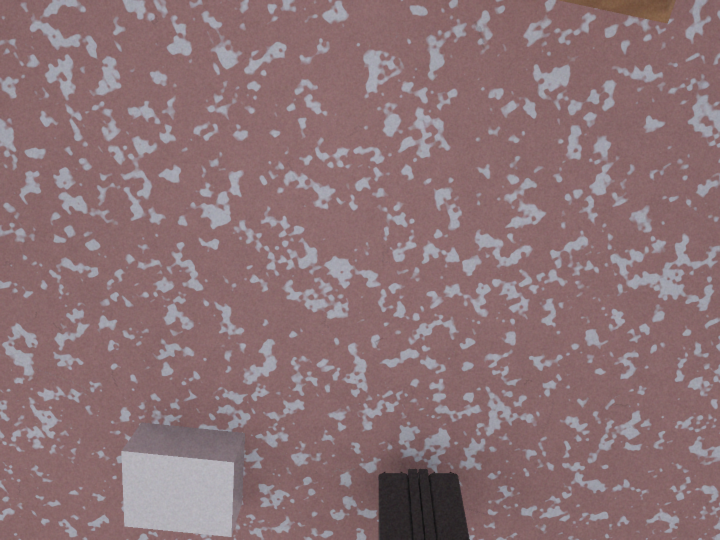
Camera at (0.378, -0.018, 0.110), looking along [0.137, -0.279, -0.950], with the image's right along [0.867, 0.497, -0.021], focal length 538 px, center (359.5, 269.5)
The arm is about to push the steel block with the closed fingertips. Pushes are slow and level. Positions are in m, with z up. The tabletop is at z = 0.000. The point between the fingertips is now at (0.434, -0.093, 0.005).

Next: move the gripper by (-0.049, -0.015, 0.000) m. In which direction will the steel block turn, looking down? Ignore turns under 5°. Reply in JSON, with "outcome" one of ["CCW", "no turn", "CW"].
{"outcome": "CCW"}
